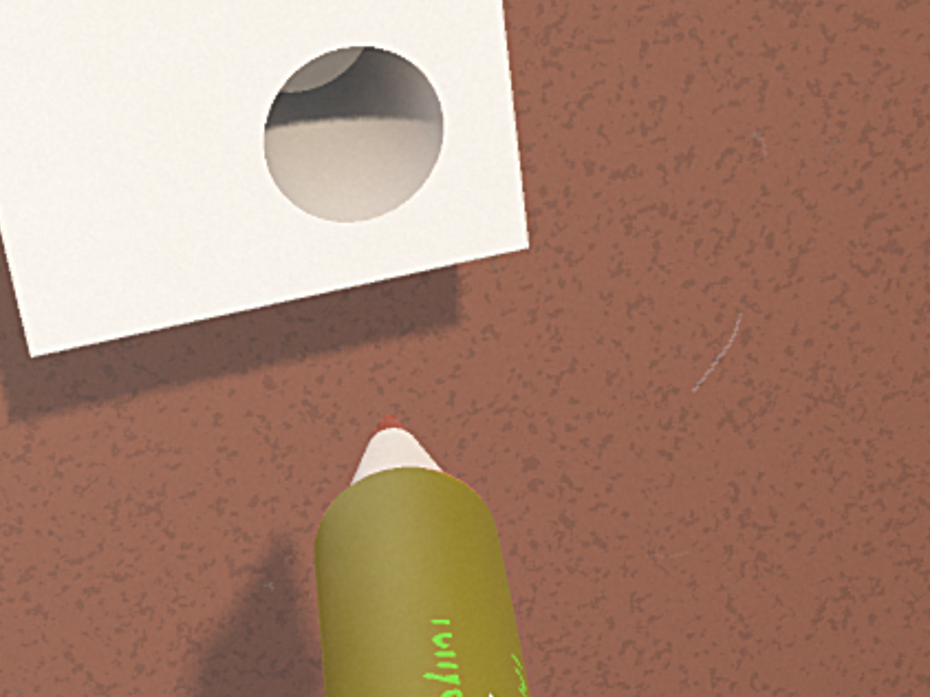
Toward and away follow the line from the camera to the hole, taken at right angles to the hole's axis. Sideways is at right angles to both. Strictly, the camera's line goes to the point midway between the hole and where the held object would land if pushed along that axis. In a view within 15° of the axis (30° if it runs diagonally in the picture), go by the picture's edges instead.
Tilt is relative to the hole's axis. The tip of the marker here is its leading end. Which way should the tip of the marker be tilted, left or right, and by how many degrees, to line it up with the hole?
Left, 6 degrees
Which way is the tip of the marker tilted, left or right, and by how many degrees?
Right, 6 degrees
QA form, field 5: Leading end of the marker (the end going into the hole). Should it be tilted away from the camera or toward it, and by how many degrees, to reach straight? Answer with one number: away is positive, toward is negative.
-5°
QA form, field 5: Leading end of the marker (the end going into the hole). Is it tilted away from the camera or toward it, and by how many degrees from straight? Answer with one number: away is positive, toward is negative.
5°
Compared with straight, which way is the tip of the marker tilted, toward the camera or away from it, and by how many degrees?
Away from the camera, 5°
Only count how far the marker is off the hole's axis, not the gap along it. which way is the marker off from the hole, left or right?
left
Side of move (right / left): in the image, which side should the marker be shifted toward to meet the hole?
Right
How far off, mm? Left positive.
8.2 mm
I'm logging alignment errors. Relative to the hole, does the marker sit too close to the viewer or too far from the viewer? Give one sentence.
It sits too far from the viewer.
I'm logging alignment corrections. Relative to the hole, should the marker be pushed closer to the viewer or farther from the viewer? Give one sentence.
It should be pushed closer to the viewer.
